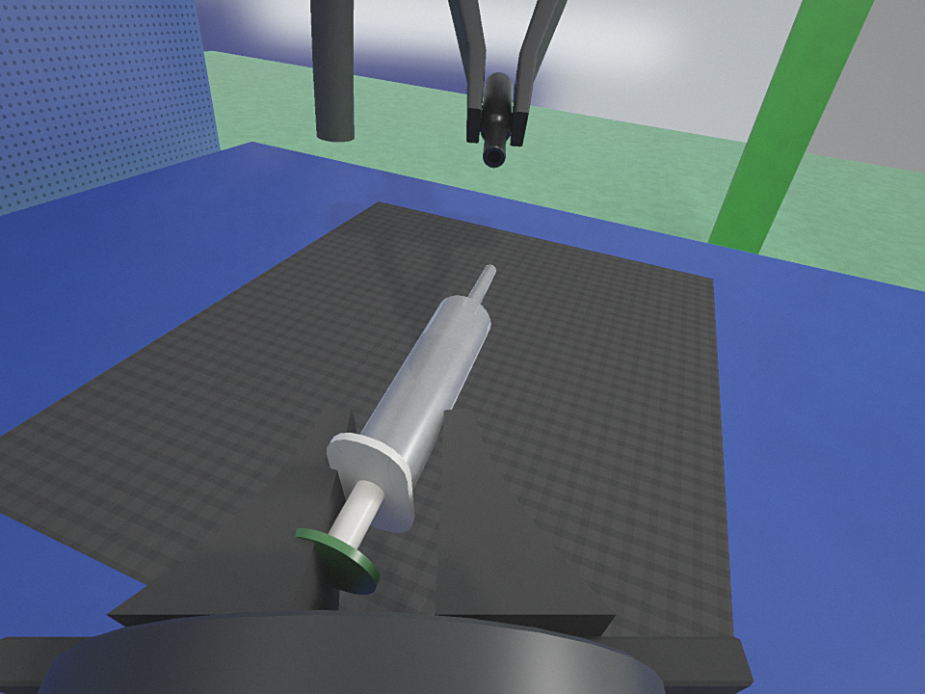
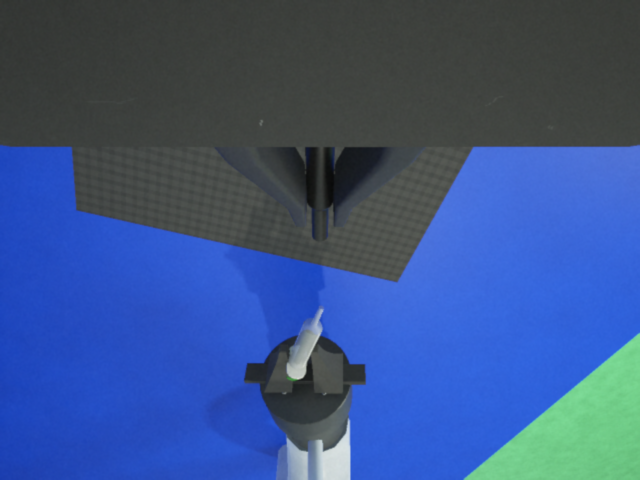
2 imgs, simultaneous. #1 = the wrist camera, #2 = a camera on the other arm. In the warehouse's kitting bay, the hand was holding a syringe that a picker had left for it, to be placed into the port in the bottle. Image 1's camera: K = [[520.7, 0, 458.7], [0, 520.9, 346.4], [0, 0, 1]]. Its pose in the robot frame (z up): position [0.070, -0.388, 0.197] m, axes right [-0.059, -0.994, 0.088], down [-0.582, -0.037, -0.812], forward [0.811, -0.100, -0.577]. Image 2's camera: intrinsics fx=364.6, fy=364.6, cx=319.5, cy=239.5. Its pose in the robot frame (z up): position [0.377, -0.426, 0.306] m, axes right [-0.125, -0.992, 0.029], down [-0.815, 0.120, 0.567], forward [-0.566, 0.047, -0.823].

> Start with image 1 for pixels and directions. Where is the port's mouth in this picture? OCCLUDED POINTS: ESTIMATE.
[494, 157]
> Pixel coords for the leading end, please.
[490, 269]
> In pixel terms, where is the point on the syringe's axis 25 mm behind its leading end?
[461, 323]
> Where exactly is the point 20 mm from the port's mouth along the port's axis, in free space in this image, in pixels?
[492, 184]
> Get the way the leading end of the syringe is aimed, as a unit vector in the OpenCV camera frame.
[0.33, -0.64, 0.69]
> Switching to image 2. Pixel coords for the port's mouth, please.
[319, 236]
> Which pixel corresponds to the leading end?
[321, 307]
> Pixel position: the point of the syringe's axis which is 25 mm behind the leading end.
[312, 327]
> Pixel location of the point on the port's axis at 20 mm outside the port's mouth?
[319, 260]
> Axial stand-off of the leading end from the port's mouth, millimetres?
67 mm
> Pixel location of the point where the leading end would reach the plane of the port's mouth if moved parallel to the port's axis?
[321, 235]
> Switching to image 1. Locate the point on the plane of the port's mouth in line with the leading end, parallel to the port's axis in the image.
[496, 158]
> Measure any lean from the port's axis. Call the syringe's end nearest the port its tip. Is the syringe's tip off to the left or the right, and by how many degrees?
The right, 15°
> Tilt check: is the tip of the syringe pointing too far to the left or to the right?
right
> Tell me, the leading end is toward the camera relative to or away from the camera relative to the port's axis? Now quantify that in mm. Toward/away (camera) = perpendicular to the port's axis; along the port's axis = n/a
0 mm
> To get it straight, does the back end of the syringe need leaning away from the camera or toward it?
Away from the camera
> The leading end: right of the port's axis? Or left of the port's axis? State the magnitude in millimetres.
1 mm right
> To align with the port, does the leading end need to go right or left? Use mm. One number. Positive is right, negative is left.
-1
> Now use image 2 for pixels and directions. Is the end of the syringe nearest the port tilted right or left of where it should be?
right
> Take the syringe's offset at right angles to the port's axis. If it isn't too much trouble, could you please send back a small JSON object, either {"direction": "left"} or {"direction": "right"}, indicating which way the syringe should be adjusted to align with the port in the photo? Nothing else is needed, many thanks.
{"direction": "left"}
